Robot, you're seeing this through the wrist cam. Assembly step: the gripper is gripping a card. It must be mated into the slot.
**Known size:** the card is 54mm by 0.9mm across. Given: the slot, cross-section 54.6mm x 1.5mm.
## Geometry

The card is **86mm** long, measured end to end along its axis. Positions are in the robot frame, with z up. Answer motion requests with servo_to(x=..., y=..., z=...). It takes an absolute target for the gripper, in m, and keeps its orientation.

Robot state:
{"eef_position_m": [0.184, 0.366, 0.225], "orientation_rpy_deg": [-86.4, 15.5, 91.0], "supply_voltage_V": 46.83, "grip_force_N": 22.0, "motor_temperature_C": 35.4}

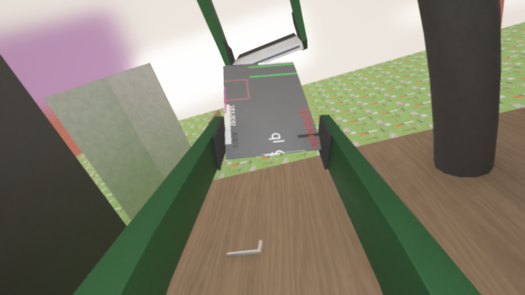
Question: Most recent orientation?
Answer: [-86.4, 15.5, 91.0]
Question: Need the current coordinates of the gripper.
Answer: [0.184, 0.366, 0.225]
